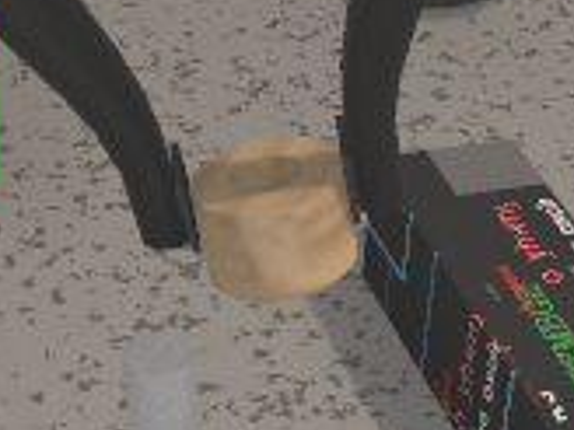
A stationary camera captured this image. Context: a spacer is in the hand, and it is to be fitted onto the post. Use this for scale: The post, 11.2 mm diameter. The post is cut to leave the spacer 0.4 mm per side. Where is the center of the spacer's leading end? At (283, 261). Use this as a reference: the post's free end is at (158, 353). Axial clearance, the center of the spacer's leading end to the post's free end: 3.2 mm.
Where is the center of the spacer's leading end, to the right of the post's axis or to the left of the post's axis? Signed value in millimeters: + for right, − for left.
21
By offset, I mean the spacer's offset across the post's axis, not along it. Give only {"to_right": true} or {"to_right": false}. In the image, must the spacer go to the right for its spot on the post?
{"to_right": false}
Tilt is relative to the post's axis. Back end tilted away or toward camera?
away
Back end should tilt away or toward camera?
toward
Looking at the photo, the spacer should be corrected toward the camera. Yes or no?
Yes
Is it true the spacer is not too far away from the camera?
No
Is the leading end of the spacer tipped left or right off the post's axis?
right
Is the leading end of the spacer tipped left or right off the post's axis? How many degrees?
8 degrees right
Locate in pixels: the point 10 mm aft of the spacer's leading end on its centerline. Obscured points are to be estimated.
(272, 206)
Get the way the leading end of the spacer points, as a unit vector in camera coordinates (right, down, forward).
[0.15, 0.74, 0.65]
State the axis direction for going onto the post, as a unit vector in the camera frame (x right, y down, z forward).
[0.01, 0.73, 0.68]
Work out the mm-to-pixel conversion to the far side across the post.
3.7
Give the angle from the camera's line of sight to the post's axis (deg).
55
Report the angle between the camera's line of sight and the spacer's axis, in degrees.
60
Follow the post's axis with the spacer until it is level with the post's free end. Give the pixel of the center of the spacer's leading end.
(283, 278)
